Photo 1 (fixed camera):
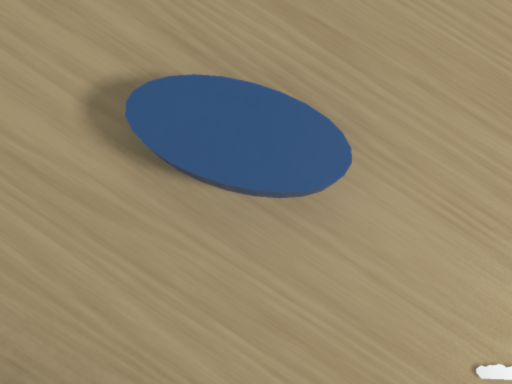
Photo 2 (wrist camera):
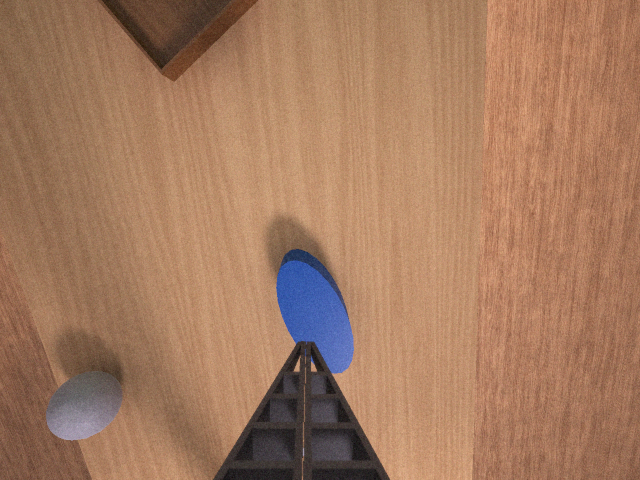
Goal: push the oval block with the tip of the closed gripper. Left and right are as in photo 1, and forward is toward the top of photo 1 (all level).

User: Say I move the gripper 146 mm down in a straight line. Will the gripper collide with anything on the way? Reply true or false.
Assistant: true
